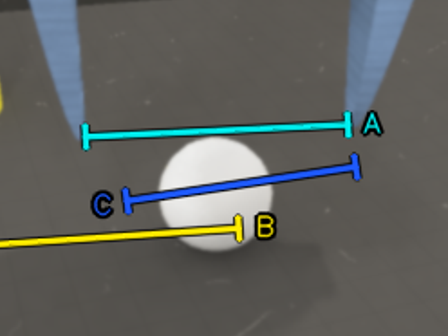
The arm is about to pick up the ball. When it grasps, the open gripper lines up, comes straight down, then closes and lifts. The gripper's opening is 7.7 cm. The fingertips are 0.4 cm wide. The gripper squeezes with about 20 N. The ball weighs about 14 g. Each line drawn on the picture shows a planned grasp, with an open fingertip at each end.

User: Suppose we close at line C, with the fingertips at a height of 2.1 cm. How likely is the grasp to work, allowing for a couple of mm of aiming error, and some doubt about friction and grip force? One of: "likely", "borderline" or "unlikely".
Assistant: likely
